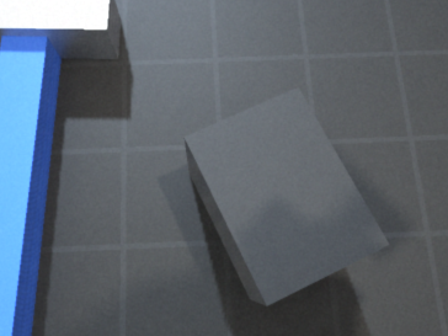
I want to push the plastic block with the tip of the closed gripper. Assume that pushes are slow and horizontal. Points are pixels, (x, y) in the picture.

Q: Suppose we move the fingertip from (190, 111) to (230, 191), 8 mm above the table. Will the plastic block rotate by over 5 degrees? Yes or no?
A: Yes
